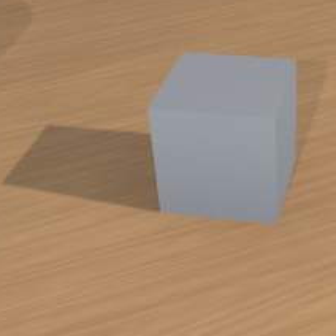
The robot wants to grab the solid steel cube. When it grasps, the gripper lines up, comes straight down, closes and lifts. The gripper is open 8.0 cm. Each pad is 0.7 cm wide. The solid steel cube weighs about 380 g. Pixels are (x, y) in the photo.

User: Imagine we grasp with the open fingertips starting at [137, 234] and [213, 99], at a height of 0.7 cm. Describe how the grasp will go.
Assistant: It's held firmly, and lifts cleanly.
